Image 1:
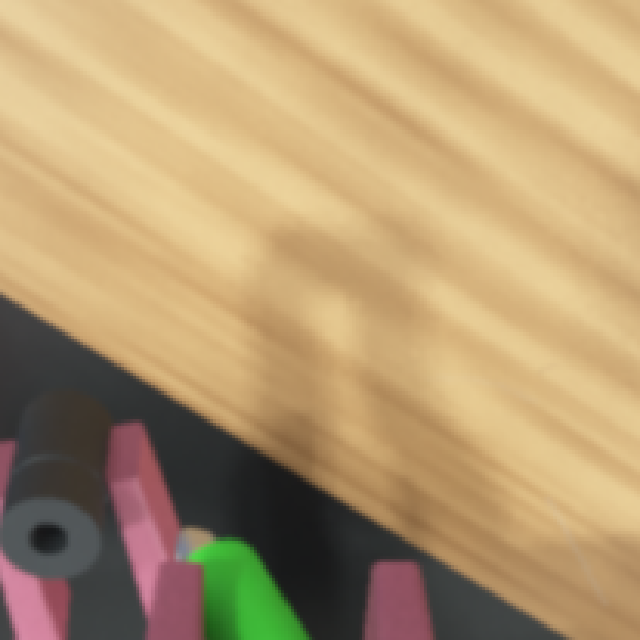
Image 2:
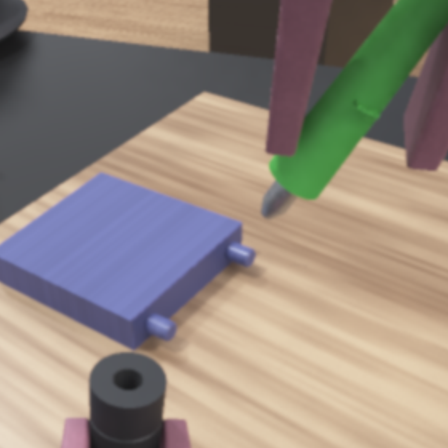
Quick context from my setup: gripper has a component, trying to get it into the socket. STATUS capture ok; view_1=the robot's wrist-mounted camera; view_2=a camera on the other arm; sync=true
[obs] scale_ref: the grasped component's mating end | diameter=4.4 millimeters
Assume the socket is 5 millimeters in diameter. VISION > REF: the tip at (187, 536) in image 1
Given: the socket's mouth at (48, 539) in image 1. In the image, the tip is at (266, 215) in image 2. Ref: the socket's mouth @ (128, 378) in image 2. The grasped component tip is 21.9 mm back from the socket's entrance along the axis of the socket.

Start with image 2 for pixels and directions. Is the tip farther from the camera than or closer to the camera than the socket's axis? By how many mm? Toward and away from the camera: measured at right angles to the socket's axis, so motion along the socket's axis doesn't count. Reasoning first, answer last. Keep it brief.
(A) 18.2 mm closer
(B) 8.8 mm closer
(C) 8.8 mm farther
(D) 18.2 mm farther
Image 2: tip at (266, 215), socket at (128, 378)
Image 1: tip at (187, 536), socket at (48, 539)
Let g be the gap along the axis, d the offset away from image 2's camera, and s the offset to the right in image 2
s ≈ 18.4 mm
In image 2 it looks 26.8 mm out along the axis: 0.69 g + 0.71 d - 0.08 s = 26.8
In image 1 it looks -2.6 mm out along the axis: 0.64 g - 0.75 d - 0.17 s = -2.6
Solving: g = 22.2 mm, d = 18.2 mm
=> D
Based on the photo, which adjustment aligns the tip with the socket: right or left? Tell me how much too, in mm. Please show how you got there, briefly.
Tip at (266, 215), socket at (128, 378)
Gap along the axis ≈ 21.9 mm
Pushed straight in, it lands at (244, 320)
Its miss has a component of 107.8 px right
Scale that way ≈ 5.87 px/mm
Offset = 107.8 / 5.87 = 18.4 mm
=> Left, 18.4 mm
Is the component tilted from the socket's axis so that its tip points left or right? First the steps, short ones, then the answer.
Tip at (266, 215)
30 mm back along its center line: (400, 40)
If it were straight, that would be at (307, 13)
The difference has a component of 99.5 px right
At about 8.04 px/mm, that's 99.5 / 8.04 = 12.4 mm
Its rear end leans asin(12.4 / 30) = 24° that way, so its tip points left
=> Left
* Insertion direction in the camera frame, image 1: [0.02, -0.60, 0.80]
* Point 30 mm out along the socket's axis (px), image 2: (136, 224)
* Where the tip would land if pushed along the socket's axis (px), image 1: (193, 414)
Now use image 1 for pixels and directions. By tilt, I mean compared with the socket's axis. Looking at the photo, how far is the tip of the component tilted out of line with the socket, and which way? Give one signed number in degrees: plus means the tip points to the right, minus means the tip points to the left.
-24°
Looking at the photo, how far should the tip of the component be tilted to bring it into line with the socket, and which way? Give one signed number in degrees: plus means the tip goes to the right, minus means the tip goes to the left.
24°
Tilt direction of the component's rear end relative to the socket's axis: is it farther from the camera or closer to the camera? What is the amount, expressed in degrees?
Closer, 5°
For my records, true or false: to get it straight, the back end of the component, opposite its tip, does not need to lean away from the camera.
False
